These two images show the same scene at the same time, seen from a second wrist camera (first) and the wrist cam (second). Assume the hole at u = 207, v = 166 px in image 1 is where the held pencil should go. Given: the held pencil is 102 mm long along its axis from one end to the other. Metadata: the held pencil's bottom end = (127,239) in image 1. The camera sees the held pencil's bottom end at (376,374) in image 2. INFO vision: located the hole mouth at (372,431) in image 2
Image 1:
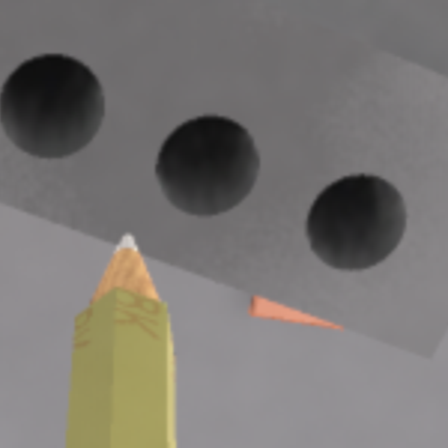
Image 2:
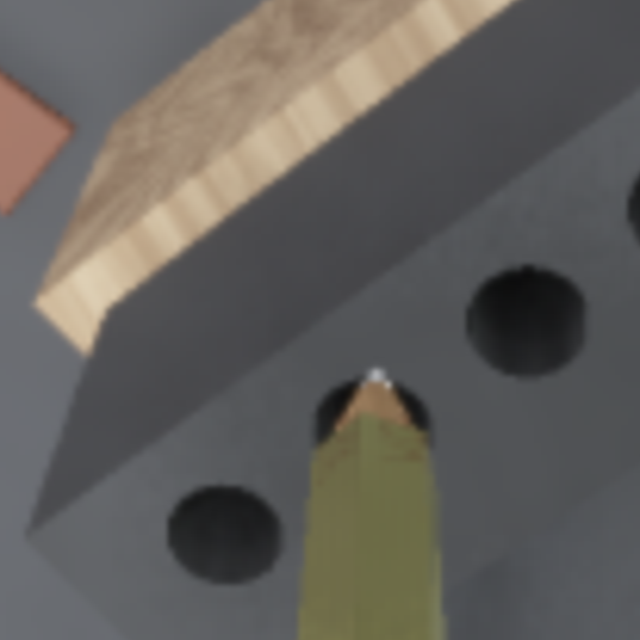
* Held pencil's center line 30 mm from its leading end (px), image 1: (123,380)
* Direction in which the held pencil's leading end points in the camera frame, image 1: [0.04, -0.58, 0.81]
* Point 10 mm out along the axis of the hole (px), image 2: (367,486)
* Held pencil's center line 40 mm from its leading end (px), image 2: (373,579)
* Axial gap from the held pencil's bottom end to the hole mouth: 8.6 mm
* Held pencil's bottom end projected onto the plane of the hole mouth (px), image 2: (380,330)
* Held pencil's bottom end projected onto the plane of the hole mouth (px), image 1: (119,206)
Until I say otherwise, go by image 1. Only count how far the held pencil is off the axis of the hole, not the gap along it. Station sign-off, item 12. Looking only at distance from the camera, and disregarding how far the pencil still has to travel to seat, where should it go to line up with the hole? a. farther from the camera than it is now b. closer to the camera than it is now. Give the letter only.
b
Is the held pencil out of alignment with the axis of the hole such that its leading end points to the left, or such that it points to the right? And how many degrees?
Right, 6°
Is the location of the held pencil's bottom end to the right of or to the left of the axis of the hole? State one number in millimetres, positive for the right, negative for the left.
-9.8
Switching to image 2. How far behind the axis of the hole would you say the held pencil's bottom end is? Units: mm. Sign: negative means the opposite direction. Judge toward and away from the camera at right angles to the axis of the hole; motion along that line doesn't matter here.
-9.9
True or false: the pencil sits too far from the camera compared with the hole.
False
